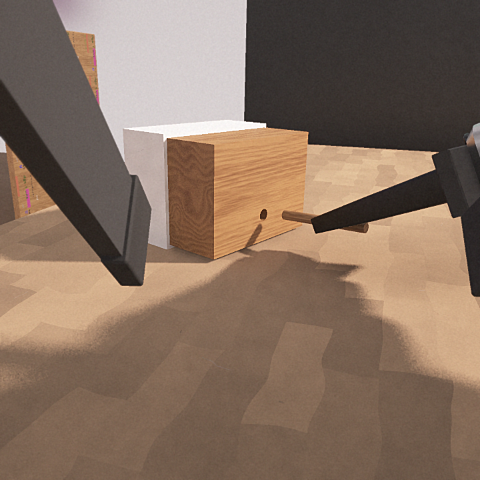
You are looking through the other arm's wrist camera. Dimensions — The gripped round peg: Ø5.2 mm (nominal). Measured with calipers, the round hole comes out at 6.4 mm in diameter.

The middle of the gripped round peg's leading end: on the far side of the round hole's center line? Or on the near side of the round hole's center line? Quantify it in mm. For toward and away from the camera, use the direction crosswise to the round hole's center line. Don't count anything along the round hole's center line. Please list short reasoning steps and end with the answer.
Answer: Tip at (284, 214), round hole at (263, 214)
Gap along the axis ≈ 9.6 mm
Pushed straight in, it lands at (269, 211)
Its miss has a component of 4.8 px to the far side
Scale that way ≈ 1.08 px/mm
Offset = 4.8 / 1.08 = 4.4 mm
Answer: far side, 4.4 mm

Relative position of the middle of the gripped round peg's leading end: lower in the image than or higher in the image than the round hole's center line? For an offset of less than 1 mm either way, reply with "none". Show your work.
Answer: Tip at (284, 214), round hole at (263, 214)
Gap along the axis ≈ 9.6 mm
Pushed straight in, it lands at (269, 211)
Its miss has a component of 4.9 px toward the top of the picture
Scale that way ≈ 1.9 px/mm
Offset = 4.9 / 1.9 = 2.6 mm
Answer: higher
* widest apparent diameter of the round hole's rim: 12 px
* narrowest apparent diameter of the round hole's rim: 7 px
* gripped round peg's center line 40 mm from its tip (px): (354, 226)
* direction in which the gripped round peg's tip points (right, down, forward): [-0.76, -0.17, 0.62]
